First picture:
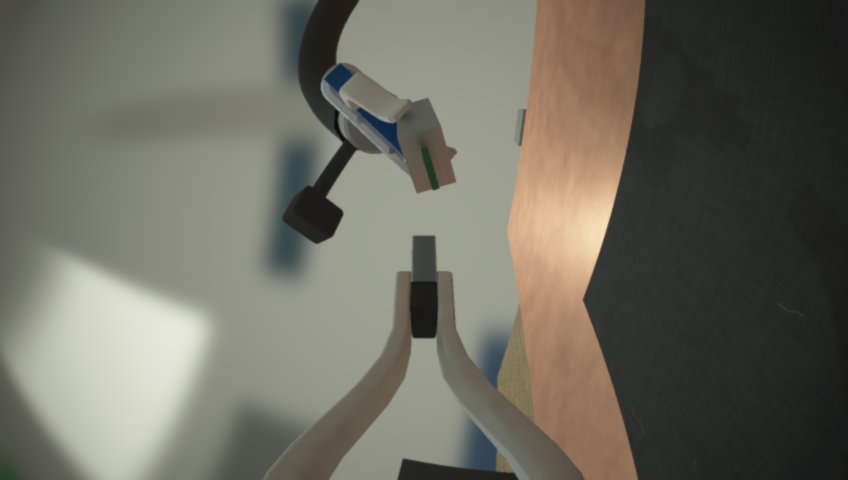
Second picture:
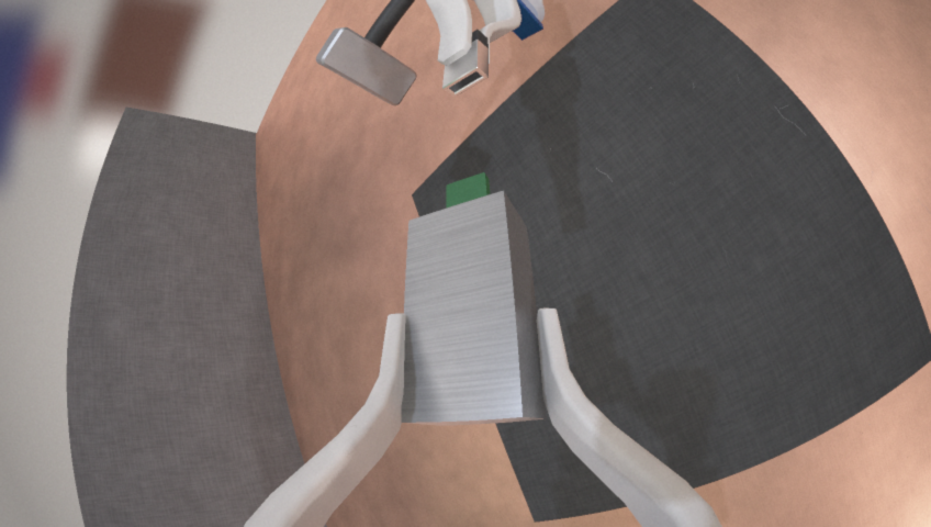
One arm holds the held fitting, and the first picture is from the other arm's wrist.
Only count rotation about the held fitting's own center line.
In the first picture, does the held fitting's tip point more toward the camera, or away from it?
Toward

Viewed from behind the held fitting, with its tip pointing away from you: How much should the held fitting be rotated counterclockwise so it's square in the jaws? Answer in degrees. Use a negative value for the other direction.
-24

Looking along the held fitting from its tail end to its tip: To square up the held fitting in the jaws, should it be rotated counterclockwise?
No

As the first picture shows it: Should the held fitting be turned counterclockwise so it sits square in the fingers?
Yes

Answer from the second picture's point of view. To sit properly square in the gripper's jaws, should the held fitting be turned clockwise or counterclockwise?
Clockwise
